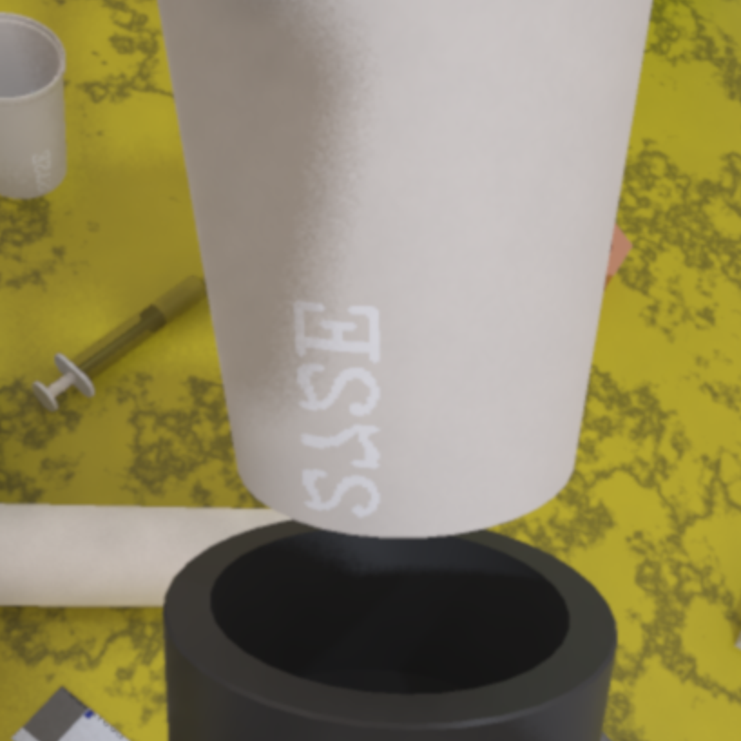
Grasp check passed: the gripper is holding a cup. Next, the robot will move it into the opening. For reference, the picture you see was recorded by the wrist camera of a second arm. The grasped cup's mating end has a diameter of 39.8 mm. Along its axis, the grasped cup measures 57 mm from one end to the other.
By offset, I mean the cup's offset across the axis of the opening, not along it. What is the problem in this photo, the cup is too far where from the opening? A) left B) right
B
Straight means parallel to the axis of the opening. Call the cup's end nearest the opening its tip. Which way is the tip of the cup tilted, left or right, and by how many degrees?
Right, 4 degrees
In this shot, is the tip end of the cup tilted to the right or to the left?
It's tilted to the right.
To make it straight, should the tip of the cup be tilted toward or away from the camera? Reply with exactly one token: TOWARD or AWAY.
TOWARD
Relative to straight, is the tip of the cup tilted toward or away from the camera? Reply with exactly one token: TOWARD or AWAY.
AWAY
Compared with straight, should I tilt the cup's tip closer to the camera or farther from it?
Closer to the camera.
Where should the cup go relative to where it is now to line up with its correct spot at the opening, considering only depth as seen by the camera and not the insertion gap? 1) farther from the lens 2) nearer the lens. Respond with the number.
2
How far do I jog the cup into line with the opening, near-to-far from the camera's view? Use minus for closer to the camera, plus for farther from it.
-8.9 mm
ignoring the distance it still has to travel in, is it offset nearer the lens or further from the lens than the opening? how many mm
further from the lens, 8.9 mm
